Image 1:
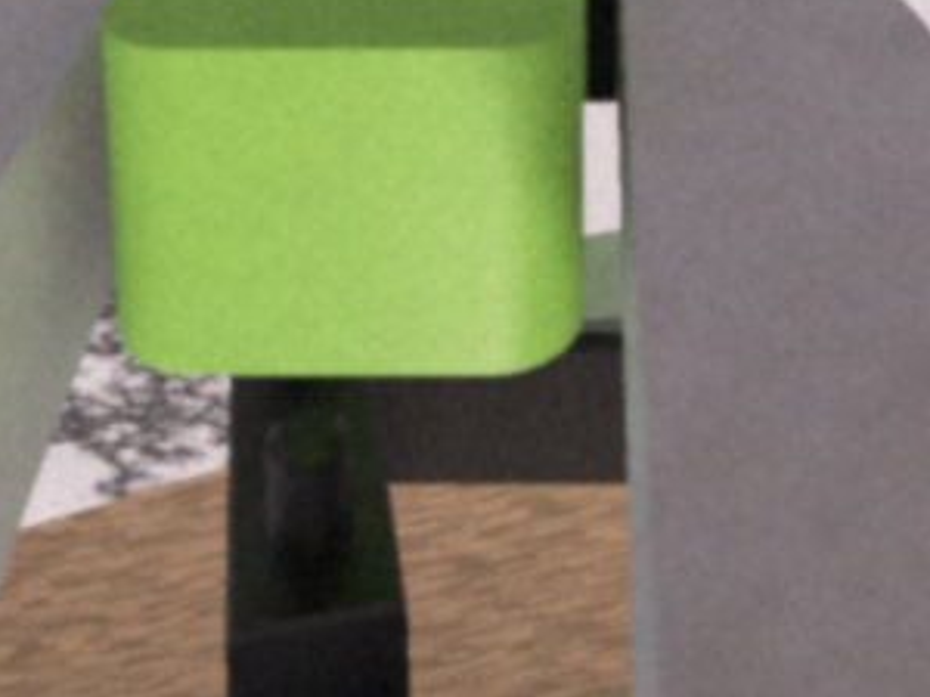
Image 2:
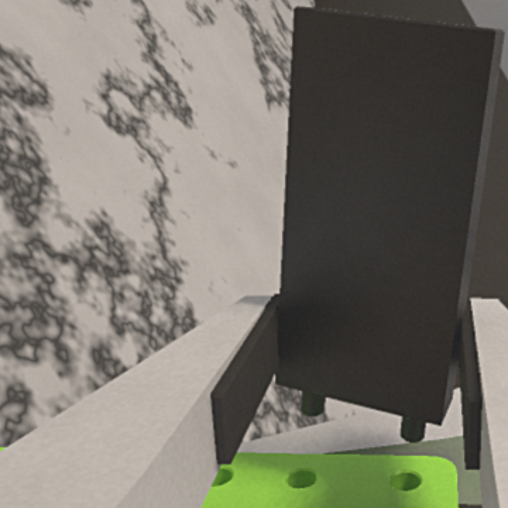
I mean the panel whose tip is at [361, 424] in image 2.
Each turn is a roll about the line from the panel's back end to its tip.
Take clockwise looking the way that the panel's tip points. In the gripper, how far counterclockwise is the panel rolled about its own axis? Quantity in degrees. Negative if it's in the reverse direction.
-13
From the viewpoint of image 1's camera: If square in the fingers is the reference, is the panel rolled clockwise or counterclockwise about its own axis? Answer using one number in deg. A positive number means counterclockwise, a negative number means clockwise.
13
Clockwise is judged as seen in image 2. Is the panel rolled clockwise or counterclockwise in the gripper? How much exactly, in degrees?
13° clockwise
